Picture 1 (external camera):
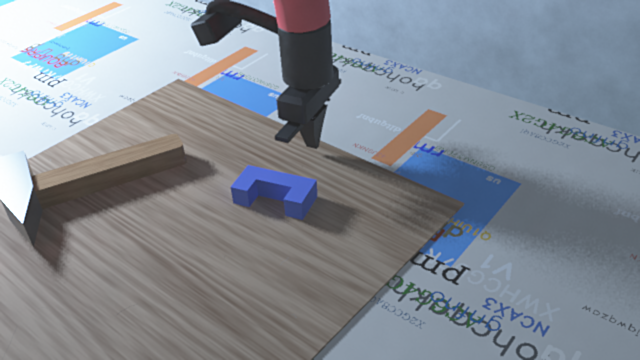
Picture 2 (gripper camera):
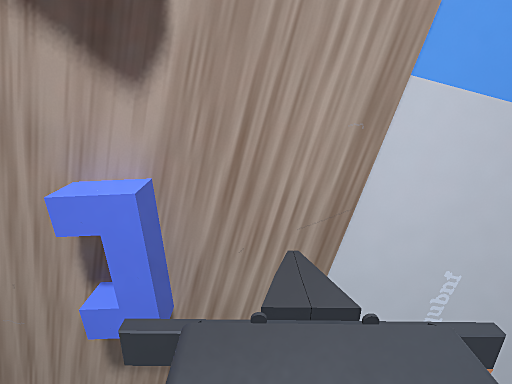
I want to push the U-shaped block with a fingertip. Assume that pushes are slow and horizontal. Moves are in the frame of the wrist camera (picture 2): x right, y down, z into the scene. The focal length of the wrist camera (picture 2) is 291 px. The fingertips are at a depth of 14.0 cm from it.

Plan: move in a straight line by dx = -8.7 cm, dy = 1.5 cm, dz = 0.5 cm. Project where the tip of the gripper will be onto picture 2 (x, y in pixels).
[115, 288]

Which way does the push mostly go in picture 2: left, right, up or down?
left

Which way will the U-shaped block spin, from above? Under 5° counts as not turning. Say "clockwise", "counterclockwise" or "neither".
clockwise
